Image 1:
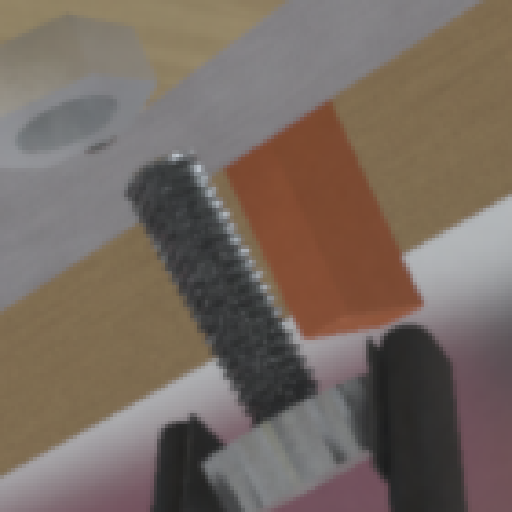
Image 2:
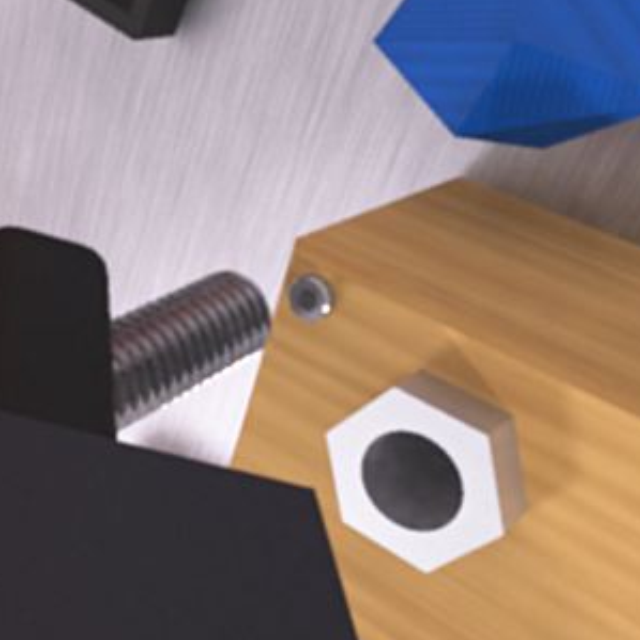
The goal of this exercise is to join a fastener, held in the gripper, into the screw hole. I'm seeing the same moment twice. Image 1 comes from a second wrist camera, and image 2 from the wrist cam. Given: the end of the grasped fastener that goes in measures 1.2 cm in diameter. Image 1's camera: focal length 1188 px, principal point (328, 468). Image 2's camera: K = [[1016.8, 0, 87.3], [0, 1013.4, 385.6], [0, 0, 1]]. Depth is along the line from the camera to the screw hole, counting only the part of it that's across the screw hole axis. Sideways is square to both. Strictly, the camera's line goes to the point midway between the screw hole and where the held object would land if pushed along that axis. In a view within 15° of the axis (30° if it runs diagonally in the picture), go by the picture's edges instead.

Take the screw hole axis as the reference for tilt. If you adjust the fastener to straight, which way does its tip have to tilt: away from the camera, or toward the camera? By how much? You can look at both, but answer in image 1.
Toward the camera, 2 degrees
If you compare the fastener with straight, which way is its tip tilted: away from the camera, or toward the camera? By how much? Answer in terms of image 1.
Away from the camera, 2 degrees
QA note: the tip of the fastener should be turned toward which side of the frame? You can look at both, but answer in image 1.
Right
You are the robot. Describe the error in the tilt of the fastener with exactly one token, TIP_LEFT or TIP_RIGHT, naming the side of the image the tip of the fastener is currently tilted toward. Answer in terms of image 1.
TIP_LEFT
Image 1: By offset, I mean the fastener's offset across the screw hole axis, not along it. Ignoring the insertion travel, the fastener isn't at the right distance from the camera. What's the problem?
It's too far from the camera.
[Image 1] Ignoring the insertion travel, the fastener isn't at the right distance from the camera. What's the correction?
Bring it closer to the camera.
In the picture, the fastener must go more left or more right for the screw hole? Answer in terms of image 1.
More left
